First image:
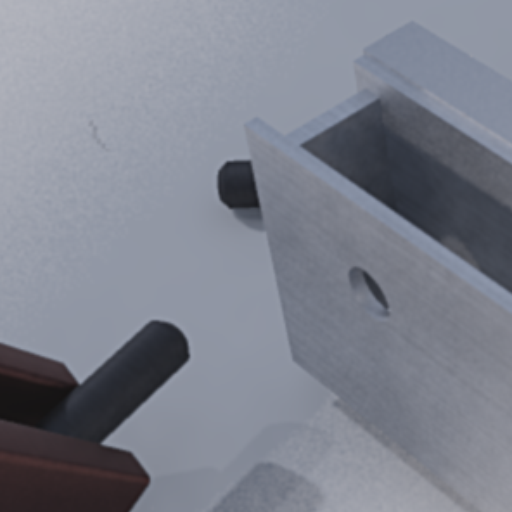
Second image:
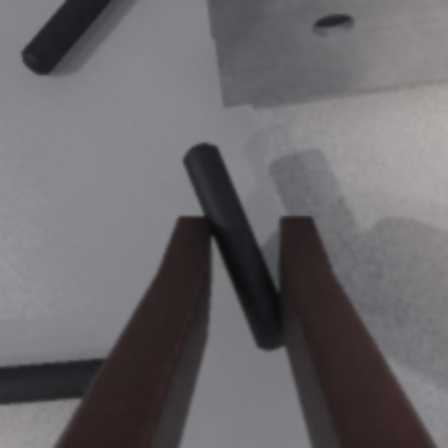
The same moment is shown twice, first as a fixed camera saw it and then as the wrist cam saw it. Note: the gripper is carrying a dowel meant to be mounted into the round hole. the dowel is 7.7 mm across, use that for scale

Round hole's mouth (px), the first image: (369, 294)
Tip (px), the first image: (174, 336)
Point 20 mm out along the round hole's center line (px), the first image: (243, 376)
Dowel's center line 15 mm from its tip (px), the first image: (100, 405)
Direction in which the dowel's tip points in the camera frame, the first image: [0.54, -0.57, 0.62]
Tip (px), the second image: (198, 149)
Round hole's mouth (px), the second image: (333, 25)
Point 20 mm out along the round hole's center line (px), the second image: (350, 120)
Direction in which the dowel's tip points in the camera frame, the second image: [-0.36, -0.88, 0.31]
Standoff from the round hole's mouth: 13.8 mm
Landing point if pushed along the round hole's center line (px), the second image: (190, 88)
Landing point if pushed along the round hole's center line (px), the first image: (254, 285)
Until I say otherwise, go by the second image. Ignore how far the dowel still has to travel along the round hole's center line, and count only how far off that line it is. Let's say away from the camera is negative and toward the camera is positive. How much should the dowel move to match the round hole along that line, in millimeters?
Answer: +15.4 mm
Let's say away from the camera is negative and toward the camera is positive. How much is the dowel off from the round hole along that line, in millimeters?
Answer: -15.4 mm
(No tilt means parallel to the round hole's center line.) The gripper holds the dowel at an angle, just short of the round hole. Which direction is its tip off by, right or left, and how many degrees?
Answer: Left, 14 degrees
